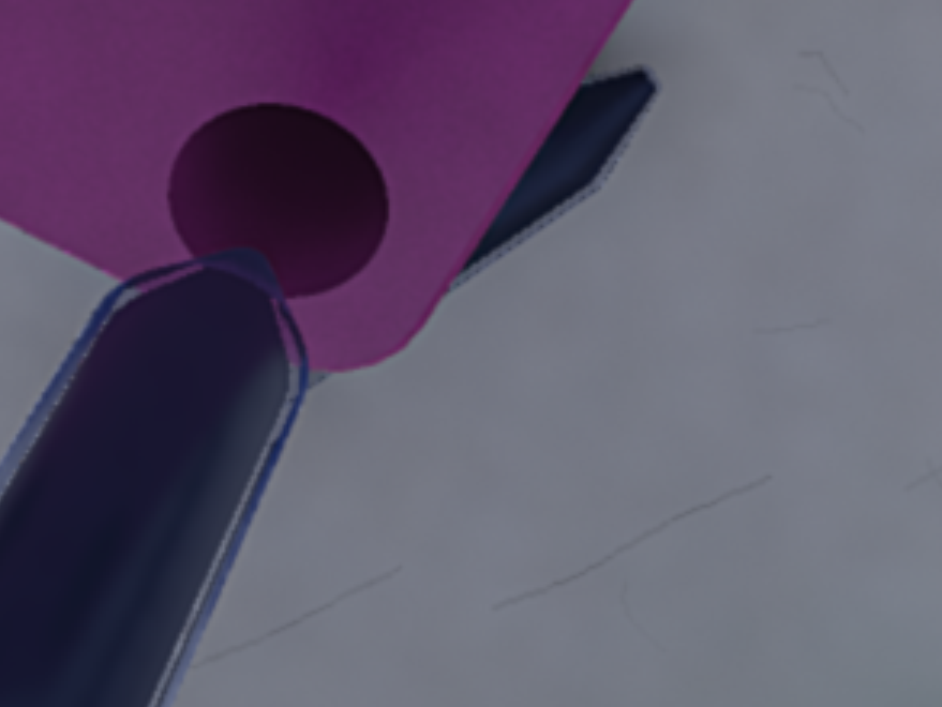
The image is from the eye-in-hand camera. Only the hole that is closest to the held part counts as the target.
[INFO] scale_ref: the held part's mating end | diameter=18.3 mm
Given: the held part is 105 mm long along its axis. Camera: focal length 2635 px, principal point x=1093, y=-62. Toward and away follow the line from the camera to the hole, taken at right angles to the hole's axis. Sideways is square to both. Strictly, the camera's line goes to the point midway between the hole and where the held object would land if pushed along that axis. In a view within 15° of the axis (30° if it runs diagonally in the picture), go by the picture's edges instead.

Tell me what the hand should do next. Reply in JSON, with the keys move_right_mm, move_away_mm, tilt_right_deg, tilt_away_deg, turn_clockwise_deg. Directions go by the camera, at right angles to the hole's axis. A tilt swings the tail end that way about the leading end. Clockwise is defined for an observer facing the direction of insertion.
{"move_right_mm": -0.1, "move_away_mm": -0.3, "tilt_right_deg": 0, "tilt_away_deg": 0, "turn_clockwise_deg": 0}
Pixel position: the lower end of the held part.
x=244, y=270
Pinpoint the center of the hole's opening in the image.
x=278, y=202
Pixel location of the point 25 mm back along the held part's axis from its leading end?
x=166, y=419
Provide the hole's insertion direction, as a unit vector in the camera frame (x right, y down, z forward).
[-0.06, -0.35, 0.94]
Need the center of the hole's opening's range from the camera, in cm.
25.4 cm
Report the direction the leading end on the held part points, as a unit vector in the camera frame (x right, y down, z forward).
[-0.06, -0.35, 0.94]
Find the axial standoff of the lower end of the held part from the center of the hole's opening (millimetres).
13
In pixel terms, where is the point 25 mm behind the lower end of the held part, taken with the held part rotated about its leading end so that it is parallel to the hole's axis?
x=166, y=419
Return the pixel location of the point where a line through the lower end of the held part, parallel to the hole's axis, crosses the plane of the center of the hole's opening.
x=278, y=204
